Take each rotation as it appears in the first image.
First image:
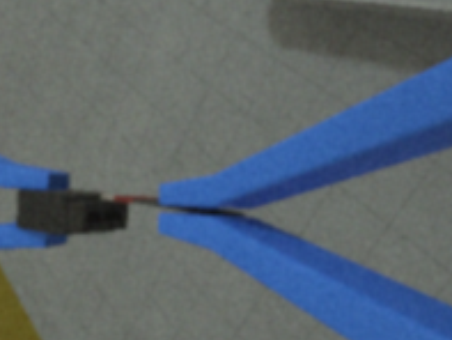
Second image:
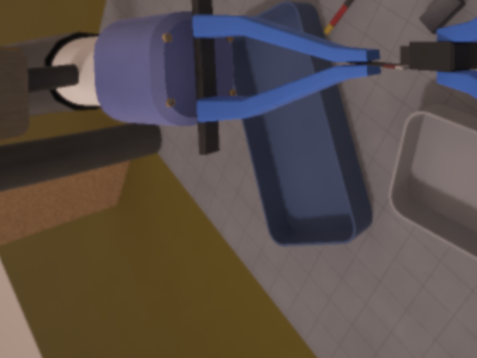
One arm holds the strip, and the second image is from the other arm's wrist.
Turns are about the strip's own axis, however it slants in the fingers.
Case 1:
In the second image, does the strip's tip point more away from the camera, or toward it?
Toward
